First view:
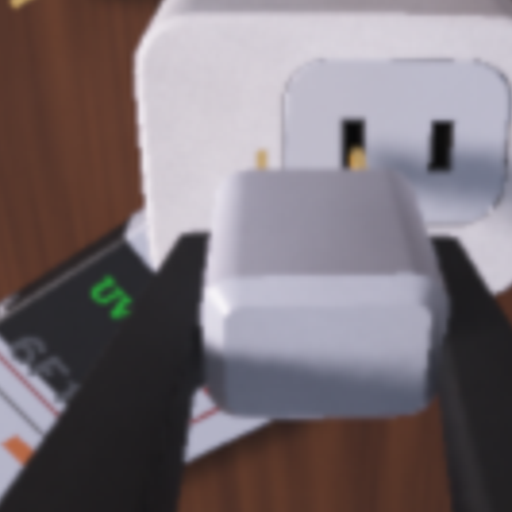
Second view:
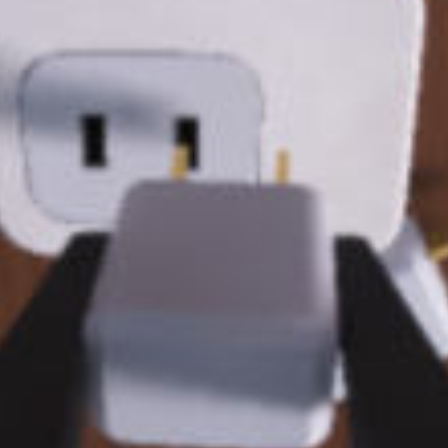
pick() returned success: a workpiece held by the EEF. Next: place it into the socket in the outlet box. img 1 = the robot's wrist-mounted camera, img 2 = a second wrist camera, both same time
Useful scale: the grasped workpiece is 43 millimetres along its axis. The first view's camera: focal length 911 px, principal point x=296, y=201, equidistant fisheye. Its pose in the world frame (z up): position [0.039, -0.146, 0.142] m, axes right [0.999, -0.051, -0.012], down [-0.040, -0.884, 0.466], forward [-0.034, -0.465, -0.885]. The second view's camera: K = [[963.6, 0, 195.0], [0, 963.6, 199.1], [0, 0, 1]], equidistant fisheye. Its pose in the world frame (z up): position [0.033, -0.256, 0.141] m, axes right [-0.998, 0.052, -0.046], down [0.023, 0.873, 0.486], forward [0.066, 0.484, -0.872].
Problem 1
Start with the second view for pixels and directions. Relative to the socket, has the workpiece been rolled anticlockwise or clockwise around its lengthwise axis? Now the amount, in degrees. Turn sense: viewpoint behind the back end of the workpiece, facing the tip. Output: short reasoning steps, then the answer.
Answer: Across its tip, its midline runs from x=176, y=167 to x=287, y=171
Matched to the socket, that would run from x=176, y=167 to x=287, y=171
So it's rolled about 0°
=> 0°

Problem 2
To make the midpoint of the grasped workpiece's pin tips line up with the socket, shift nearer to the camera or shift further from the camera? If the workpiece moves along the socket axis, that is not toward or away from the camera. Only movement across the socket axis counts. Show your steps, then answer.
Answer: The second view: tip at x=231, y=169, socket at x=140, y=142
The first view: tip at x=309, y=170, socket at x=397, y=145
Let g be the gap along the axis, d the offset away from the second view's camera, and s the offset to the right in the second view
s ≈ 12.4 mm
In the second view it looks 0.8 mm out along the axis: 0.44 g + 0.89 d - 0.1 s = 0.8
In the first view it looks 0.7 mm out along the axis: 0.42 g - 0.85 d - 0.32 s = 0.7
Solving: g = 7.9 mm, d = -1.6 mm
=> Further

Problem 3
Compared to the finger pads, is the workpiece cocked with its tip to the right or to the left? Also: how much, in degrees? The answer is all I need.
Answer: 3° right

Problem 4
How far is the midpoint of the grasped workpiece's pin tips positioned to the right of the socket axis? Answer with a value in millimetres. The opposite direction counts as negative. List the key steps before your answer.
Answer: Tip at x=231, y=169, socket at x=140, y=142
Gap along the axis ≈ 7.8 mm
Pushed straight in, it lands at x=232, y=143
Its miss has a component of 92.0 px to the right
Scale that way ≈ 7.42 px/mm
Offset = 92.0 / 7.42 = 12.4 mm
=> 12.4

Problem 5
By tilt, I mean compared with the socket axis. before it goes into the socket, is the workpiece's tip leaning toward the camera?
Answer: yes

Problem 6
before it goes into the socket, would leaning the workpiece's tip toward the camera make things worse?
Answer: yes

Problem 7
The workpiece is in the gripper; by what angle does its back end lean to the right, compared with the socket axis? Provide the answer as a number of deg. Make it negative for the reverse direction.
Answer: -2
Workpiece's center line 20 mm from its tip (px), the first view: x=316, y=243
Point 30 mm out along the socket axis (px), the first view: x=420, y=255
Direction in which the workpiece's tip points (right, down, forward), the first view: [-0.02, -0.45, 0.90]
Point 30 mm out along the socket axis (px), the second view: x=113, y=263
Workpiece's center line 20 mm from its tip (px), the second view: x=222, y=257
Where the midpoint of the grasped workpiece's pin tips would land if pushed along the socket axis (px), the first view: x=309, y=146
